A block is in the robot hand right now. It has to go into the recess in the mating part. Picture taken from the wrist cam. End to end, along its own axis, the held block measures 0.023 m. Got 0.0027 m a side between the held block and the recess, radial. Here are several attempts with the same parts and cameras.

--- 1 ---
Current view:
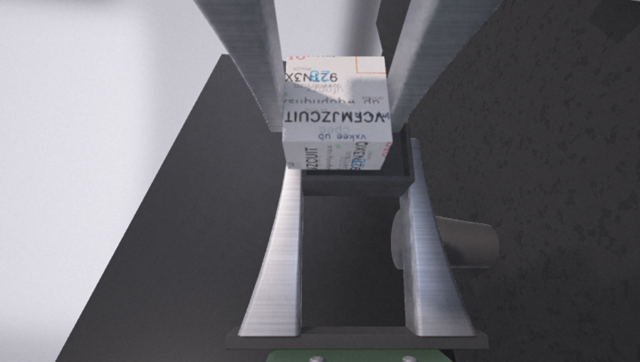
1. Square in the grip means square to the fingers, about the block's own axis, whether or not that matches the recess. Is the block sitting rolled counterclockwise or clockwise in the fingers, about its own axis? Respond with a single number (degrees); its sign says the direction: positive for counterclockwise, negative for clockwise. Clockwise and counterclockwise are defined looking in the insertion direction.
0.0

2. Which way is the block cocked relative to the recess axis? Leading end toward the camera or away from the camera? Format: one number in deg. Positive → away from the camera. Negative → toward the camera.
-2.5
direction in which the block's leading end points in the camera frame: [-0.01, 0.39, 0.92]

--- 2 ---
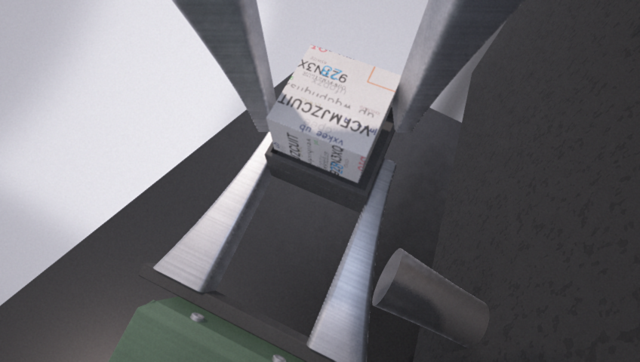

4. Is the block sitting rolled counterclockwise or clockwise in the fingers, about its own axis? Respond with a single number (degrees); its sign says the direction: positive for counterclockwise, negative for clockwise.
-24.1

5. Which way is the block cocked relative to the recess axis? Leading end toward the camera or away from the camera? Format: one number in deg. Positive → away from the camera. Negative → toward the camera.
0.0
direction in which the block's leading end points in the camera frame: [-0.01, 0.39, 0.92]

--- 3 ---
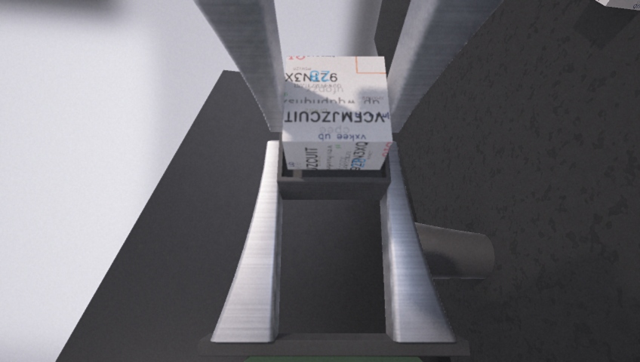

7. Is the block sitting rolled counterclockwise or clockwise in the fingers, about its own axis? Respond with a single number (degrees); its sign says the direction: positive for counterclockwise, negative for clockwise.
0.0

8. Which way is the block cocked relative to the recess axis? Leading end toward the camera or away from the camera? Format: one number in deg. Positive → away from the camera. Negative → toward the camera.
0.0
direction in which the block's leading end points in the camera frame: [-0.01, 0.39, 0.92]
